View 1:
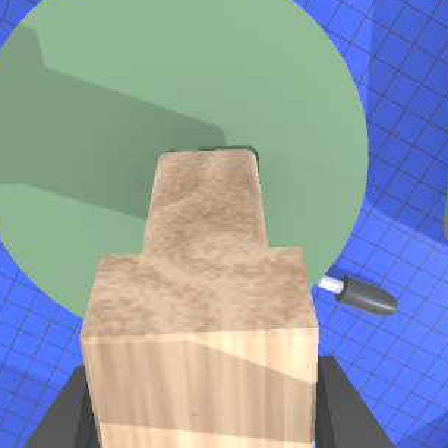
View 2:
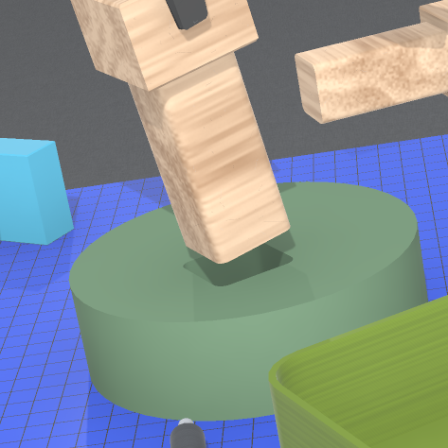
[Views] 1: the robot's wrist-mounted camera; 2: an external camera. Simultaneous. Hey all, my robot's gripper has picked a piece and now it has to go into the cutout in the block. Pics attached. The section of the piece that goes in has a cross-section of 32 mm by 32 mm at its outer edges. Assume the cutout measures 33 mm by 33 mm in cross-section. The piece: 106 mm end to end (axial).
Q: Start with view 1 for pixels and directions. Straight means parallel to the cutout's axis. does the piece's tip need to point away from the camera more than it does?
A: yes
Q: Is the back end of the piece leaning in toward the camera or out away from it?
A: away
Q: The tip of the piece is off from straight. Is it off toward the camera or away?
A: toward
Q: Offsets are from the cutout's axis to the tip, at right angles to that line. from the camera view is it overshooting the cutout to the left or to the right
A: to the left
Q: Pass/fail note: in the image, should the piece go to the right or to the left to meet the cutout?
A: To the right
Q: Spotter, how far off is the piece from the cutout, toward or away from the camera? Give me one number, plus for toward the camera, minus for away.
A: +2 mm
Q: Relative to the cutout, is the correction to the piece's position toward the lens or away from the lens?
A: Away from the lens
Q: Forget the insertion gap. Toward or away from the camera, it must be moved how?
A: Away from the camera
